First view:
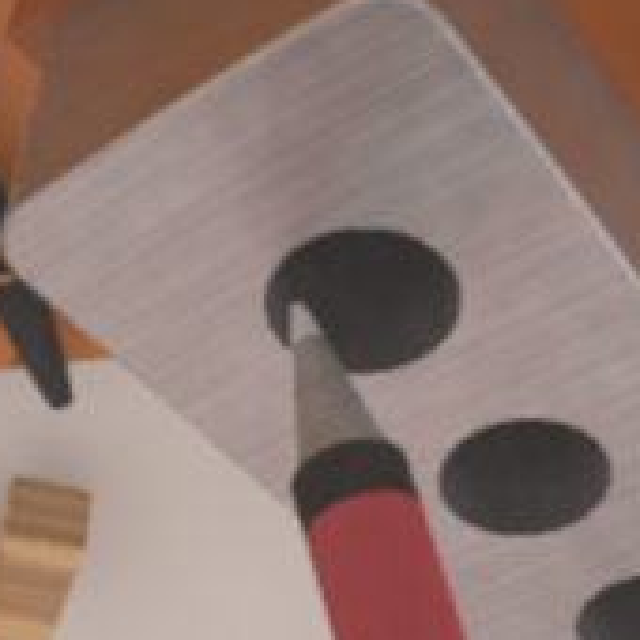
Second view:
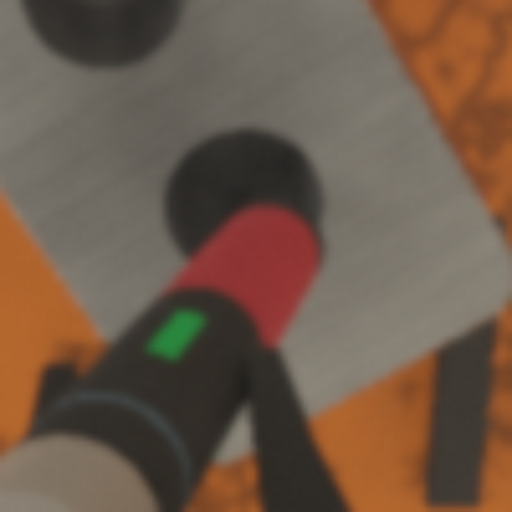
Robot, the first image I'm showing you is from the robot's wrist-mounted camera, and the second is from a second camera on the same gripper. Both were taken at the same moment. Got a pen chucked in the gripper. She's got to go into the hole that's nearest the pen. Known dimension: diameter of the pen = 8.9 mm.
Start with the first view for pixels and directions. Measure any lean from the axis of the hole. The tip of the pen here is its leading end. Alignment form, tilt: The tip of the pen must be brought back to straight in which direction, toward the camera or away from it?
The tip must be brought back 9° away from the camera.
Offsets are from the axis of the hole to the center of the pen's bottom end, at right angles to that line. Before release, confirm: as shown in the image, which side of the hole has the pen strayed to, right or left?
Left
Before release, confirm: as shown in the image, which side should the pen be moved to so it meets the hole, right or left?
Right
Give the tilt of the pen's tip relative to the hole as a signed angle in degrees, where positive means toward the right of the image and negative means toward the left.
-14°
